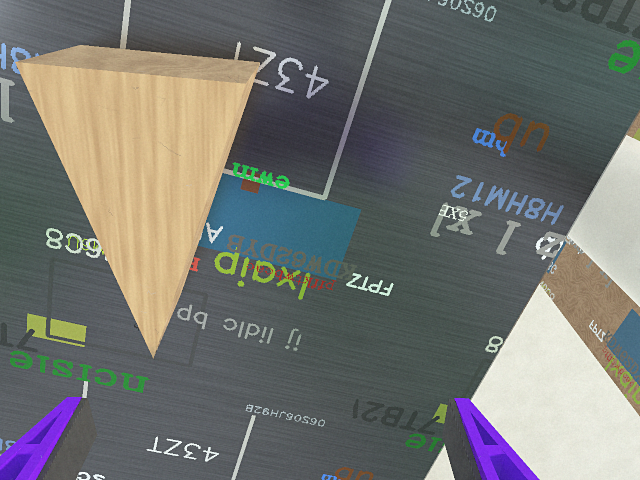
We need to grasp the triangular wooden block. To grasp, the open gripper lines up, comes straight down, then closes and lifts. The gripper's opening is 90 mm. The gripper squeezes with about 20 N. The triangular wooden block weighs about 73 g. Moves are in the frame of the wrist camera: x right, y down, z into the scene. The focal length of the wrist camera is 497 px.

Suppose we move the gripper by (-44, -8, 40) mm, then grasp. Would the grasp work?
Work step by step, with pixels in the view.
Open fingertips: (15, 349) and (283, 350)
Their height above the table: 47 mm
Way in: clear.
Between the pads: nothing. They close 6 mm short of it.
Answer: No
